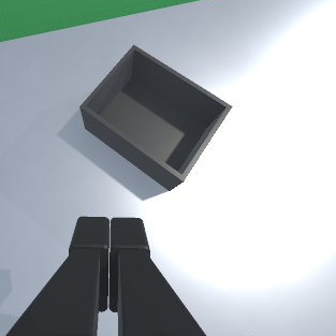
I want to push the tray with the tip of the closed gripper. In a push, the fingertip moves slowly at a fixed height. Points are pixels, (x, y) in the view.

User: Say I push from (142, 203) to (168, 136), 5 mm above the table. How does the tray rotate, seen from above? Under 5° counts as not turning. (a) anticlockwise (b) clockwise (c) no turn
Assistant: a
